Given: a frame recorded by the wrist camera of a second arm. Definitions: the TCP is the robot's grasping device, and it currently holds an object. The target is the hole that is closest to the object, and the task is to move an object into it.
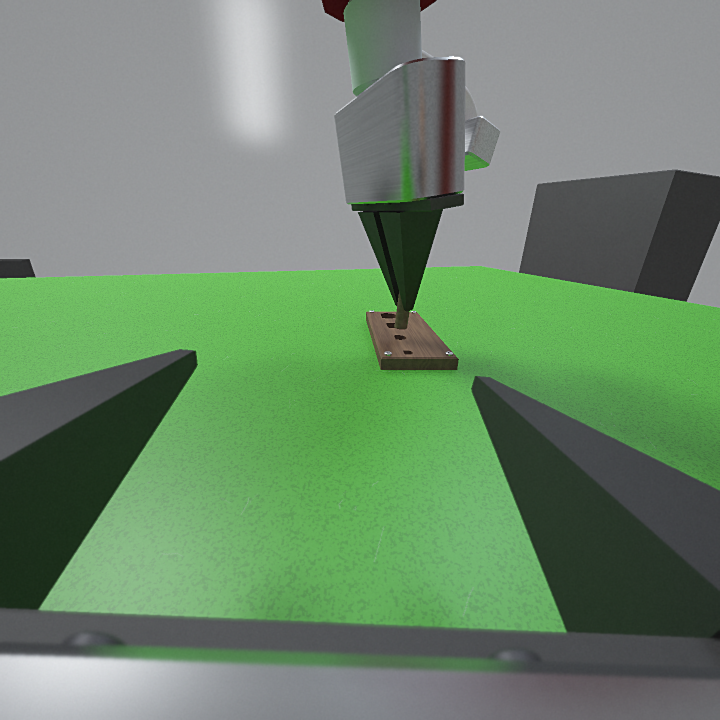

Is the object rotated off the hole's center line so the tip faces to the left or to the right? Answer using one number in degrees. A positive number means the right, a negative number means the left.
-4
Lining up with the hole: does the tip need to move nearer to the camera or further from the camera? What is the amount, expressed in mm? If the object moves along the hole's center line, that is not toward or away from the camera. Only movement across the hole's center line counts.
Unclear from this view: probably between 6.0 mm nearer and 6.0 mm further. I'd look again from closer, or from another side.
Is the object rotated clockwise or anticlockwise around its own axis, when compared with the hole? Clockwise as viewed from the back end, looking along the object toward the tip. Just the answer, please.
Clockwise
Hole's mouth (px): (399, 337)
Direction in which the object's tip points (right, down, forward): [-0.09, 0.92, 0.38]
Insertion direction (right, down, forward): [-0.03, 0.92, 0.38]
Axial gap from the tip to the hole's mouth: 9.5 mm
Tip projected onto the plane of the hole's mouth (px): (399, 338)
